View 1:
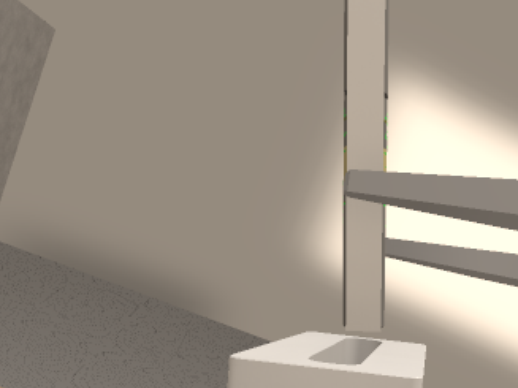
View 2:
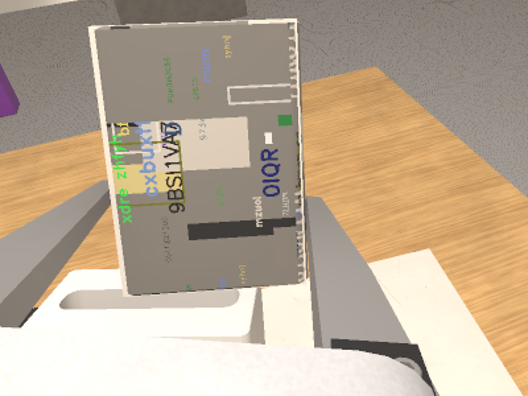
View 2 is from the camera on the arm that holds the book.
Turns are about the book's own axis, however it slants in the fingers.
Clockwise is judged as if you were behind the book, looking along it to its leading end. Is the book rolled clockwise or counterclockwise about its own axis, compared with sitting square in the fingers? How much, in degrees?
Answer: 3° counterclockwise
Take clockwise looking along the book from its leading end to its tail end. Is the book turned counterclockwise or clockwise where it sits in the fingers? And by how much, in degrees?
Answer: 3° clockwise
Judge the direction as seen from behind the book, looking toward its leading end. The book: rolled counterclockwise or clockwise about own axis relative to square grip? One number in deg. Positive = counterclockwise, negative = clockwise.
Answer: 3
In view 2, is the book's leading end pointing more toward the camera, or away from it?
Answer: away
